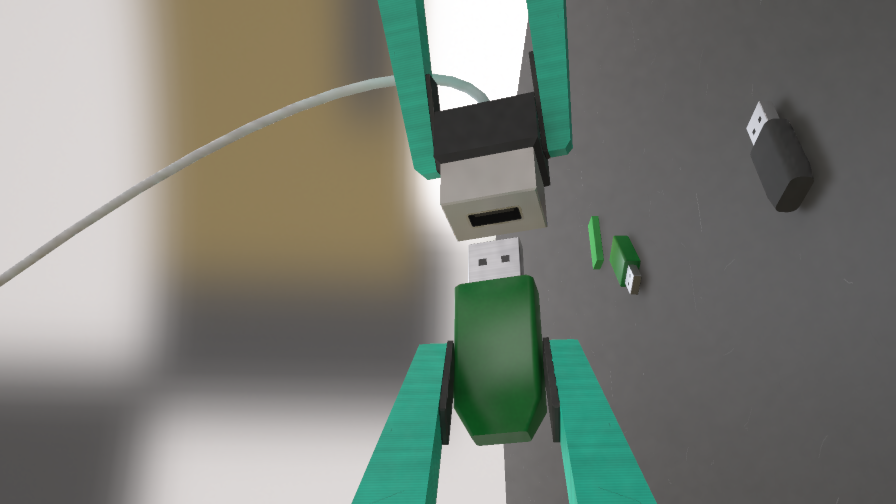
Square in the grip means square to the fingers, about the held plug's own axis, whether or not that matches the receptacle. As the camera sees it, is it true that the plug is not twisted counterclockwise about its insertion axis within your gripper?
No
